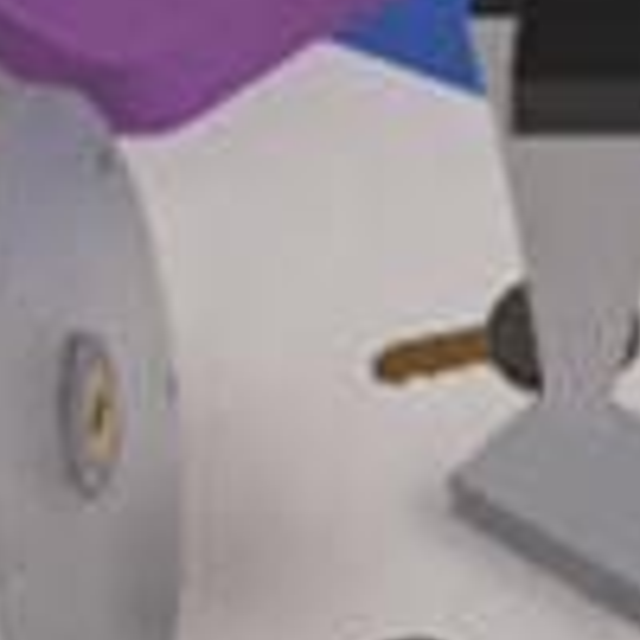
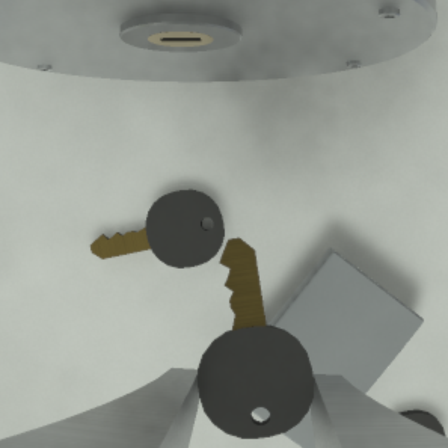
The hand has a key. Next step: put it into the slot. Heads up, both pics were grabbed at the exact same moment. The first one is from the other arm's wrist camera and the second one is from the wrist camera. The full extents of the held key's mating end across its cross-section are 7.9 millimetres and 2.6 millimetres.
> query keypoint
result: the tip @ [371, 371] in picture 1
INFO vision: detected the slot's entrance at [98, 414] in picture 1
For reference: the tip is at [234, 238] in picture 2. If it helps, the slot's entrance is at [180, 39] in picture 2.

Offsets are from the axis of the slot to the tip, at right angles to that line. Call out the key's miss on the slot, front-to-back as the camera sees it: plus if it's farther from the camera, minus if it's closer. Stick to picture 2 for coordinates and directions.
+2 mm
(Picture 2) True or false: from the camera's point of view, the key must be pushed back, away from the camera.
False
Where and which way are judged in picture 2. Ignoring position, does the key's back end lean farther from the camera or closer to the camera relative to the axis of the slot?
Closer
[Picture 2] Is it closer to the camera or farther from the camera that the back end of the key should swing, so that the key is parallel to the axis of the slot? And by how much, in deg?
Farther, 7°
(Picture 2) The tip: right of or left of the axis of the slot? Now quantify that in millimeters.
Right, 11 mm
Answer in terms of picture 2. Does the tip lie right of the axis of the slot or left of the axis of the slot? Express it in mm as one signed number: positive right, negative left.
11
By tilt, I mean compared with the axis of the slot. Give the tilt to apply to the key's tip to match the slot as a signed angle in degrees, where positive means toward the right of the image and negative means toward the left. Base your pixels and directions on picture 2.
+8°
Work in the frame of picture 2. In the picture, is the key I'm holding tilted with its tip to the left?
Yes
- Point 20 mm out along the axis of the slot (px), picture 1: [224, 412]
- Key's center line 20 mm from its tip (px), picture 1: [497, 344]
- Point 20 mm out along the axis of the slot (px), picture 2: [179, 133]
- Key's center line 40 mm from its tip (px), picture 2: [262, 424]
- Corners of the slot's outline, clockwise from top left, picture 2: [159, 37], [200, 37], [201, 40], [161, 41]
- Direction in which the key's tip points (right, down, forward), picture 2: [-0.15, -0.97, 0.19]
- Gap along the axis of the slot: 42 mm
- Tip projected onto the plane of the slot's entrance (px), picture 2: [234, 41]
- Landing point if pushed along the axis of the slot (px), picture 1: [114, 376]
